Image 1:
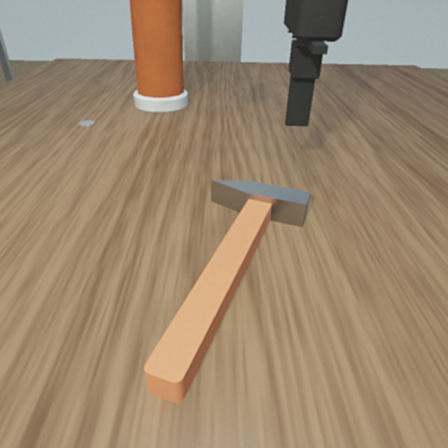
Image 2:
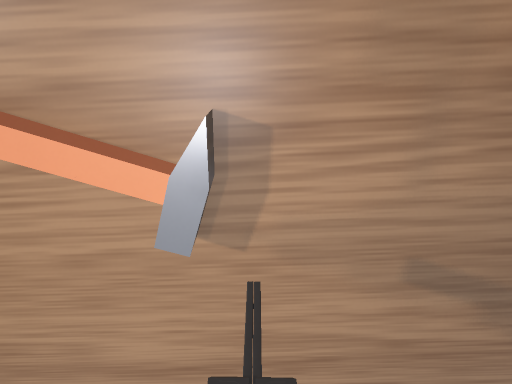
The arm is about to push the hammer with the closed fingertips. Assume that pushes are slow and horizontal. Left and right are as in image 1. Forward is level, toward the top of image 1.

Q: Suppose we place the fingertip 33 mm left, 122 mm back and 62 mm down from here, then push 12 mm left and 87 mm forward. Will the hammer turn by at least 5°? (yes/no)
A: yes

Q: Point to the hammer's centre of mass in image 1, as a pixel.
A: (262, 208)
